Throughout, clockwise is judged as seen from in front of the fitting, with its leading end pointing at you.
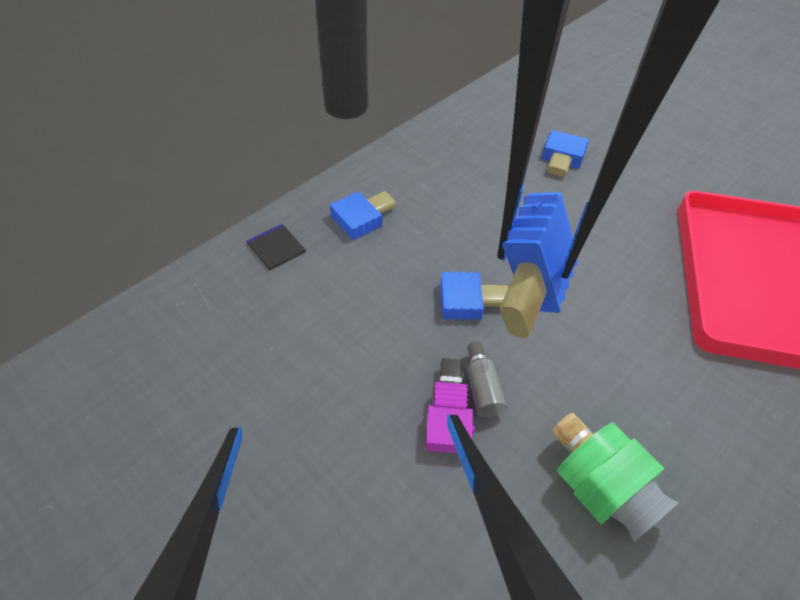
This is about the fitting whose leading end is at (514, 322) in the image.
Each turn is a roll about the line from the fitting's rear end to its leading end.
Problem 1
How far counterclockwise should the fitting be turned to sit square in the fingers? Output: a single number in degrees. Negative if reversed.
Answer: -25
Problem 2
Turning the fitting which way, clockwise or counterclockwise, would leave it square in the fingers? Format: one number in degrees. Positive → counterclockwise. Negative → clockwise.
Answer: -25
